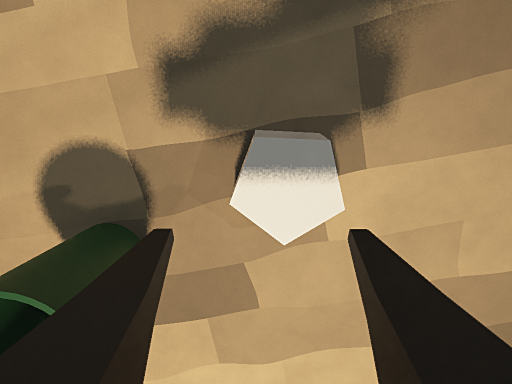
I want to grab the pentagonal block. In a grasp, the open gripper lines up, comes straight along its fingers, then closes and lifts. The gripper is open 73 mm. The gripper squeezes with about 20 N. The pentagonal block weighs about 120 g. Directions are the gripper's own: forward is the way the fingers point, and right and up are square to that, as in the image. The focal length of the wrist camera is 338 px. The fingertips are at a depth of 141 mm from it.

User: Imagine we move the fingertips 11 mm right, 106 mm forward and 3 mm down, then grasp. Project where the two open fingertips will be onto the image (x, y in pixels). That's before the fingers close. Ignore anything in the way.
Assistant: [223, 128] and [331, 128]

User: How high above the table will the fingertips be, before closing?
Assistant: 9 mm

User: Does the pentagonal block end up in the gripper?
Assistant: Yes

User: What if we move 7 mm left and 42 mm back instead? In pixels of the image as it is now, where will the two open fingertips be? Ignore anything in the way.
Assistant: [124, 323] and [354, 324]

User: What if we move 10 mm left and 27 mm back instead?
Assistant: [128, 286] and [336, 287]

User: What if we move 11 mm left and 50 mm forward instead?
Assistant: [172, 168] and [308, 168]

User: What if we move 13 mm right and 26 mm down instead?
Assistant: [209, 274] and [368, 274]

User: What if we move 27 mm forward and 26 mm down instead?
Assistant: [191, 233] and [330, 234]

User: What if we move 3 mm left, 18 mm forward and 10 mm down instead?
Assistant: [177, 223] and [330, 223]

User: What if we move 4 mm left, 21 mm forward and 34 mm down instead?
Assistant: [183, 252] and [322, 253]
